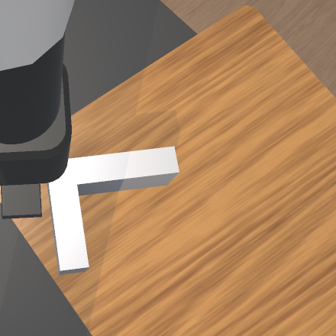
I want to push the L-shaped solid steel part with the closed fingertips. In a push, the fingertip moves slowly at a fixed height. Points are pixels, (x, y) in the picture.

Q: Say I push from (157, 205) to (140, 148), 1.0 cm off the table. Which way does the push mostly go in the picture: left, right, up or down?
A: up

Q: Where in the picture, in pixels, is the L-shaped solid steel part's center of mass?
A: (93, 195)

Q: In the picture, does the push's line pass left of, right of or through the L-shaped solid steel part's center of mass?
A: Right of it

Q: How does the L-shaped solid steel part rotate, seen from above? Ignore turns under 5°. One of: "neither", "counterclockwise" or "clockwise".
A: counterclockwise
